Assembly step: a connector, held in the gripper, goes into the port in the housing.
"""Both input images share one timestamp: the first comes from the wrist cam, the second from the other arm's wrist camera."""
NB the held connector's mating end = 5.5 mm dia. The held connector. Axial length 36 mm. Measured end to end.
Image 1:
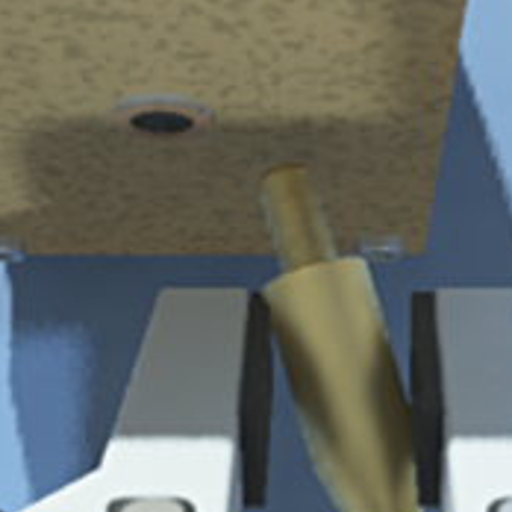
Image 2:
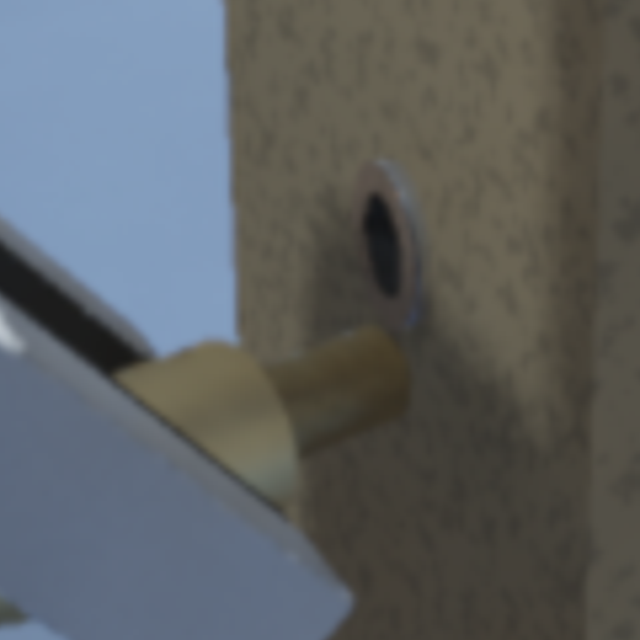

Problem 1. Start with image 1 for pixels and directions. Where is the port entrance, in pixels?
[162, 122]
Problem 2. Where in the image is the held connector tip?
[281, 170]
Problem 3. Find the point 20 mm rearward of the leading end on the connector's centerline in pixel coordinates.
[340, 367]
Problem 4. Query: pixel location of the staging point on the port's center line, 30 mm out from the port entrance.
[154, 431]
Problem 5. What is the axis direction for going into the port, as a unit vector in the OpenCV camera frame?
[0.00, -0.98, 0.20]
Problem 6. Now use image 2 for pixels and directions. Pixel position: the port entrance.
[383, 245]
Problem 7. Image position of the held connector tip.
[391, 368]
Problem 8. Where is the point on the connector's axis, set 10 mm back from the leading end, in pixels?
[254, 423]
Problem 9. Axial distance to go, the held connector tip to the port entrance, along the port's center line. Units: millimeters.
4 mm
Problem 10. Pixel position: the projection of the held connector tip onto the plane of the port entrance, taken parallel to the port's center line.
[458, 356]
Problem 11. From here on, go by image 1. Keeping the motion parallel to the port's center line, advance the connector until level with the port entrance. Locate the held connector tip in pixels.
[281, 128]
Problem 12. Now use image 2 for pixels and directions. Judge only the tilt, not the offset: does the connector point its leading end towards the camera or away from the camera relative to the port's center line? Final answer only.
away
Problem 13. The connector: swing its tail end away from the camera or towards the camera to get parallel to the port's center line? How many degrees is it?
14° away
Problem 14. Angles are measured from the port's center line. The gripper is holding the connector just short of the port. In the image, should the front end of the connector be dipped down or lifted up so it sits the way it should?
down
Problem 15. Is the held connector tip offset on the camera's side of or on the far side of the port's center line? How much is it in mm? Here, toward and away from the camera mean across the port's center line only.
9 mm to the camera's side
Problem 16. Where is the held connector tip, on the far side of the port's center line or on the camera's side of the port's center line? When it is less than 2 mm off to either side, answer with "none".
camera's side
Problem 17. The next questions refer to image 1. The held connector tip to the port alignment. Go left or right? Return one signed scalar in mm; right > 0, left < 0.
-11
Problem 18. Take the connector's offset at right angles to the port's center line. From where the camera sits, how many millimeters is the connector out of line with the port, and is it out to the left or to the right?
11 mm, to the right
